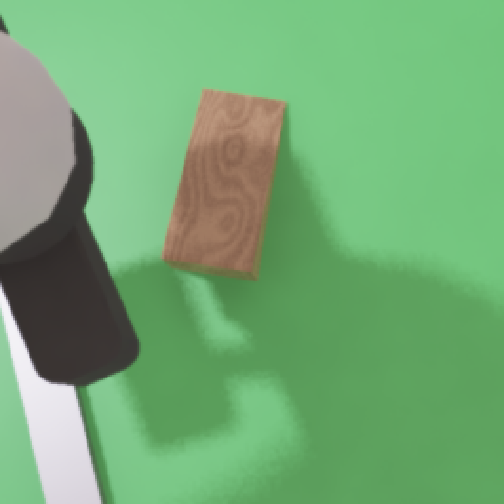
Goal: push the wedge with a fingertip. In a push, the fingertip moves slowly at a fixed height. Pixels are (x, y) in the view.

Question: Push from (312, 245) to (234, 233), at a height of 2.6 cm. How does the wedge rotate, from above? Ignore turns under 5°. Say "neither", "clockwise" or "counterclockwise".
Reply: clockwise
